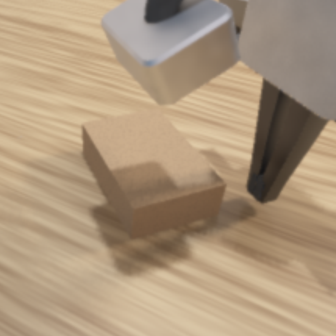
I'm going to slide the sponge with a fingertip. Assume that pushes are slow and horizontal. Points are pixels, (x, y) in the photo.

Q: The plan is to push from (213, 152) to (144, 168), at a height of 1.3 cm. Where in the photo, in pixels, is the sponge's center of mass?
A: (146, 166)

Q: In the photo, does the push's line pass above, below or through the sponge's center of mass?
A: Through it

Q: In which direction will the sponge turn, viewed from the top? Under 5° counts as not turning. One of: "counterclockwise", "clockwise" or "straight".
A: straight
